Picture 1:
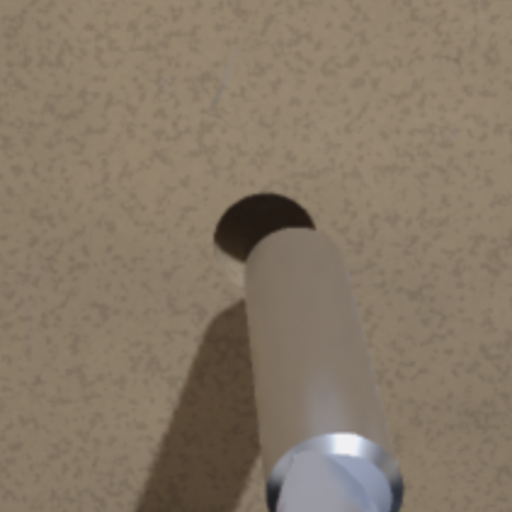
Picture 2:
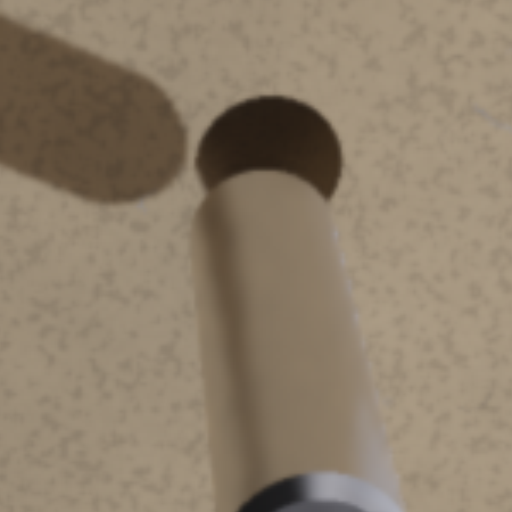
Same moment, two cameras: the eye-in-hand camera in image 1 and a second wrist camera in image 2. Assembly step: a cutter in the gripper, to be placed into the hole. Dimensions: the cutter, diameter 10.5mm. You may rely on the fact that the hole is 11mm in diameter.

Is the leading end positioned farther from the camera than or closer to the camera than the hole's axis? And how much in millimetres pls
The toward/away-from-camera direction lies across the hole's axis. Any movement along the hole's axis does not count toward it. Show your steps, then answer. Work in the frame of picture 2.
Picture 2: leading end at [261, 232], hole at [268, 165]
Picture 1: leading end at [294, 272], hole at [265, 242]
Let g be the gap along the axis, d the offset away from picture 2's camera, and s the offset to the right in picture 2
s ≈ -1.6 mm
In picture 2 it looks 4.5 mm out along the axis: 0.38 g + 0.93 d + 0.01 s = 4.5
In picture 1 it looks 3.3 mm out along the axis: 0.35 g - 0.2 d - 0.91 s = 3.3
Solving: g = 6.5 mm, d = 2.2 mm
=> 2.2 mm farther

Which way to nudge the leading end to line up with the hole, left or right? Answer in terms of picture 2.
Right

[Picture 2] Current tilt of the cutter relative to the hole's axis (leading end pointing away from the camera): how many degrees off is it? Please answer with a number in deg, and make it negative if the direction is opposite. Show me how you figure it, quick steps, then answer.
If it were straight, the cutter would be seen about 24° from end-on
It's seen about 24° from end-on
Its rear end leans 24 - 24 = 0°
=> 0
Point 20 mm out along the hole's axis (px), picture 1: [273, 318]
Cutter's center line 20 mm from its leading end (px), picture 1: [310, 358]
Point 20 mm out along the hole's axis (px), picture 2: [296, 275]
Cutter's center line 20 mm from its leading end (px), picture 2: [282, 358]
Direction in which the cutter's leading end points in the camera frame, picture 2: [0.00, -0.45, 0.89]
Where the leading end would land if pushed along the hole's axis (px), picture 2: [253, 198]
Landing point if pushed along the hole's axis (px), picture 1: [291, 249]

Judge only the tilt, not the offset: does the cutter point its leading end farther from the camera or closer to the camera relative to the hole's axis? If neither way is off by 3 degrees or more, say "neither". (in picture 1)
neither
